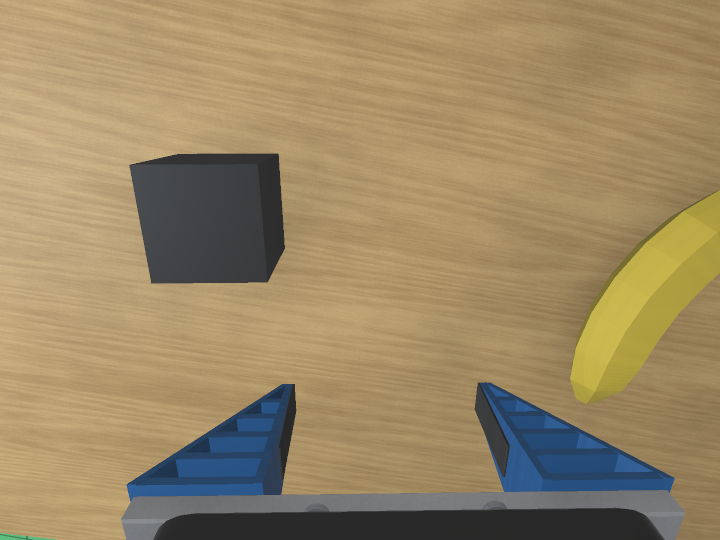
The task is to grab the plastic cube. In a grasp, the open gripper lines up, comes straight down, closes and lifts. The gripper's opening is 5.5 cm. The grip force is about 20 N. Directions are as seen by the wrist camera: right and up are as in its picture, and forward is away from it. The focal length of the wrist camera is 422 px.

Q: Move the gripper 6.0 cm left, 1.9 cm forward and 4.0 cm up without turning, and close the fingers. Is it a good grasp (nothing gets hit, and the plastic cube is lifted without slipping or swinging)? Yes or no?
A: Yes

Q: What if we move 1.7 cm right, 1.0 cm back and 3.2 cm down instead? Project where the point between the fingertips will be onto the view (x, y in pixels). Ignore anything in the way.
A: (448, 522)

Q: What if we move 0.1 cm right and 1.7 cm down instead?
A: (388, 451)

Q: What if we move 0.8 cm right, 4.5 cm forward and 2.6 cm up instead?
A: (397, 300)

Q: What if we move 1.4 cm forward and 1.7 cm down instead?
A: (383, 434)

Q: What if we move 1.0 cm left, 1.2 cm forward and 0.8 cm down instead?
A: (354, 409)

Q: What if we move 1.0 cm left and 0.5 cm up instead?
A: (353, 381)
